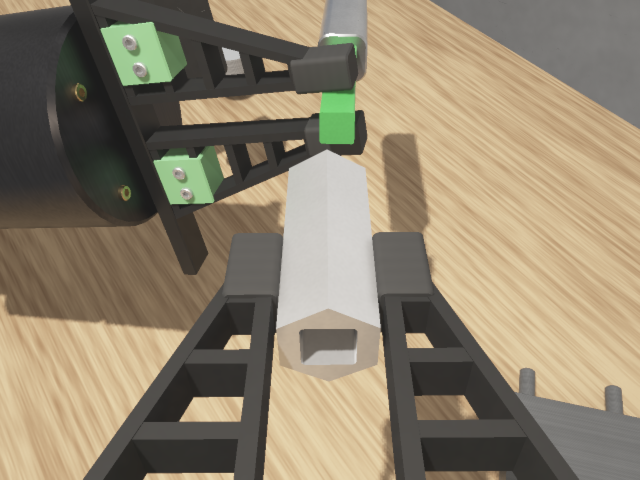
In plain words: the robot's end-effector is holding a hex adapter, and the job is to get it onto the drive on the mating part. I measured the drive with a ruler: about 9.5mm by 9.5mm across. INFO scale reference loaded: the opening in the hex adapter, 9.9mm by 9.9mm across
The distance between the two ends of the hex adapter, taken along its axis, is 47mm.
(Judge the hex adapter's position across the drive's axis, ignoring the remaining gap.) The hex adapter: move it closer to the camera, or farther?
Closer
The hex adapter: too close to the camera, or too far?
Too far
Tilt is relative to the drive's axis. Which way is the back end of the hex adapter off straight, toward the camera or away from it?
Away from the camera, by 2°.
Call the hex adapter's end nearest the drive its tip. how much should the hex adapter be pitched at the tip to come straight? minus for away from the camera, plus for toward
-2°
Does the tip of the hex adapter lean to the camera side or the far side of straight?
It leans to the camera side, by 2°.
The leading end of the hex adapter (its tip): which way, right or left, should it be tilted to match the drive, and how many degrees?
Right, 3°
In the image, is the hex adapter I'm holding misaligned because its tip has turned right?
No
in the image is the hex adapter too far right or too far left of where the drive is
too far left
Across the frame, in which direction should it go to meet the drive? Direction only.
right
